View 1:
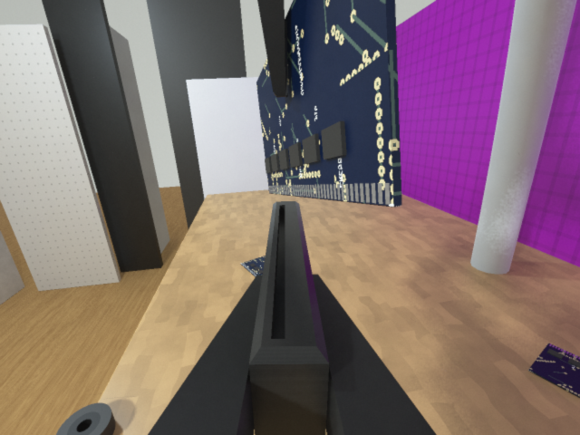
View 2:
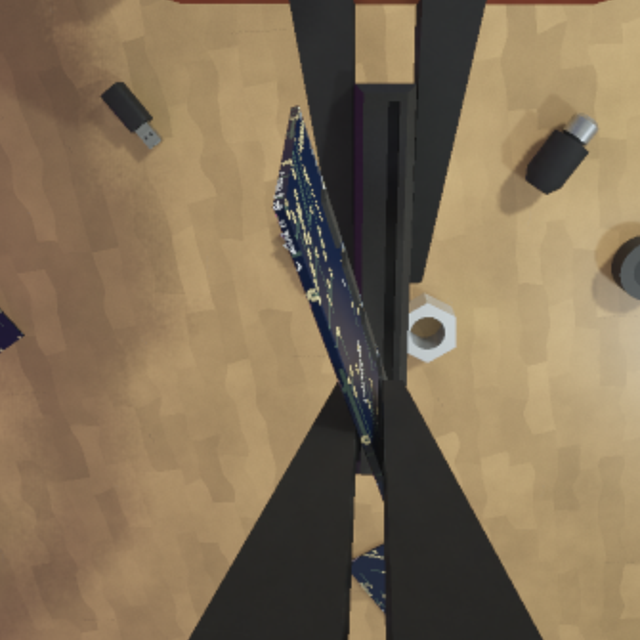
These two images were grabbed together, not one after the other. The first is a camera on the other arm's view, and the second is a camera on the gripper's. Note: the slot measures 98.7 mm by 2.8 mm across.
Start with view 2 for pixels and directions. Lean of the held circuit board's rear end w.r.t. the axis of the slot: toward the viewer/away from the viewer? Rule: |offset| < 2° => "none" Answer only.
away
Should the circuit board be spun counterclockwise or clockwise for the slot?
Clockwise
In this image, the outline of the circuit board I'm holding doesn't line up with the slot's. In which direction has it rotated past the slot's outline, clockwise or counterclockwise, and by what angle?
Counterclockwise, 16°.
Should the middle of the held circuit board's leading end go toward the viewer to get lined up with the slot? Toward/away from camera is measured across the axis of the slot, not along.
no
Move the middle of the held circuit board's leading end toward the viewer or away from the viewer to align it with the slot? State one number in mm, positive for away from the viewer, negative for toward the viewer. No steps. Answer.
3.4
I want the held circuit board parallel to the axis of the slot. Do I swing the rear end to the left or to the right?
left
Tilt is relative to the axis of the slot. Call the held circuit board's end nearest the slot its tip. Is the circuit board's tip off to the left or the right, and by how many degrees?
The left, 5°
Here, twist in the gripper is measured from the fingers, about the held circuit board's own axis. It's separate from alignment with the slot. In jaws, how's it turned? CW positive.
-15°
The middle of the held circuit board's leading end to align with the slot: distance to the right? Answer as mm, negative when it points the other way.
7.4
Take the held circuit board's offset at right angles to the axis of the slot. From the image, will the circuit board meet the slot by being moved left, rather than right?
No
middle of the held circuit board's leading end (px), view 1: x=301, y=196
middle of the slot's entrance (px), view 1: x=281, y=241
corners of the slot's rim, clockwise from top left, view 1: x=279, y=205, x=284, y=205, x=285, y=333, x=271, y=334
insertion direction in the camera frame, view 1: [0.02, 0.94, 0.35]
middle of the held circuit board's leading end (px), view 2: x=360, y=306
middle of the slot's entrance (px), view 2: x=389, y=294
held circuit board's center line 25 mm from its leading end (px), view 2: x=368, y=373
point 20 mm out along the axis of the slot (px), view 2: x=391, y=324
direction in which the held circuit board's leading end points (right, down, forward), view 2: [-0.06, -0.47, 0.88]
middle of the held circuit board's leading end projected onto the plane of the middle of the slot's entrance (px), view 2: x=361, y=282
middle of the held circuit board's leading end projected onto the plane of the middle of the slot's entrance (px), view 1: x=301, y=244
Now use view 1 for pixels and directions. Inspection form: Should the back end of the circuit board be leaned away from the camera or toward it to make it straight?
The back end should be leaned 10° toward the camera.
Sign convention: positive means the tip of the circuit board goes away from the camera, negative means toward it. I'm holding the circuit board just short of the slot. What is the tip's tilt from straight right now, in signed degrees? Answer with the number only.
-10
